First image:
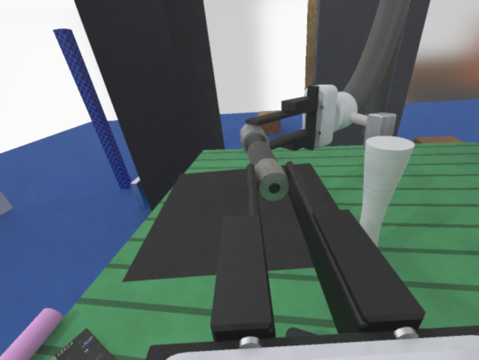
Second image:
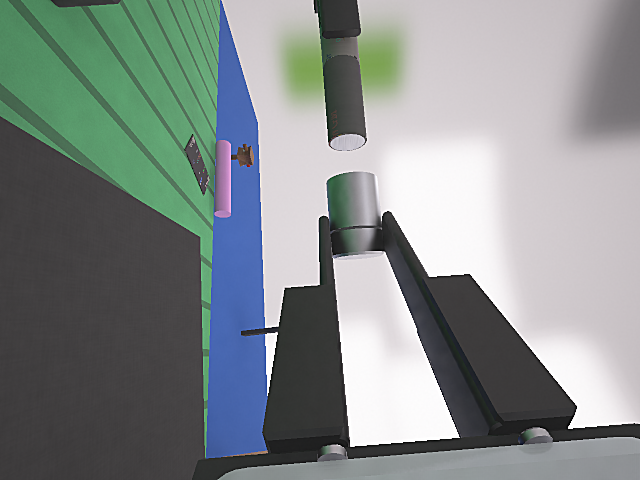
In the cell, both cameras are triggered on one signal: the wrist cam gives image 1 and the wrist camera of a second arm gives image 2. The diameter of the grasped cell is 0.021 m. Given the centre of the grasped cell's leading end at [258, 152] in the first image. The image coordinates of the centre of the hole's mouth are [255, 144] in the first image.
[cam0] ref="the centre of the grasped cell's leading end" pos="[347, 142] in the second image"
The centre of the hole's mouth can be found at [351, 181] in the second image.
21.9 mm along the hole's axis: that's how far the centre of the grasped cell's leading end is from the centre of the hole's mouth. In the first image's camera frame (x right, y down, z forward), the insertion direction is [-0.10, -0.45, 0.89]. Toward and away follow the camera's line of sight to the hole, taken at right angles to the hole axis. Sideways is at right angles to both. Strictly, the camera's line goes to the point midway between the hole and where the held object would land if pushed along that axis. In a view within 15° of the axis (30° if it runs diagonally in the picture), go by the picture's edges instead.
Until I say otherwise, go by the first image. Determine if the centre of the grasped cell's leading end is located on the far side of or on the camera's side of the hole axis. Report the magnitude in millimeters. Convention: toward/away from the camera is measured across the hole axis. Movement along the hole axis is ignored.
Far side, 0.4 mm
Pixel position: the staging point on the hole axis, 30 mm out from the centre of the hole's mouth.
[260, 154]
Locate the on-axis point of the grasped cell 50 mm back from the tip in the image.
[268, 174]
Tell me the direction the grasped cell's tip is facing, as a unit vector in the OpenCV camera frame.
[-0.10, -0.45, 0.89]
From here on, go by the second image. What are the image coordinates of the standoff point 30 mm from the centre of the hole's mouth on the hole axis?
[347, 128]
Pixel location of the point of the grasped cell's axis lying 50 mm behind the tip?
[340, 59]
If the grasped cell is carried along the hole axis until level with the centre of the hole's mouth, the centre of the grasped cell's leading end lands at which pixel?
[350, 181]
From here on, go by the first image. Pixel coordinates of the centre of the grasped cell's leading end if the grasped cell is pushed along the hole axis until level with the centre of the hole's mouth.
[255, 144]
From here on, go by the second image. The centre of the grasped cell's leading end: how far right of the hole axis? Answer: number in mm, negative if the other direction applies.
-0.4
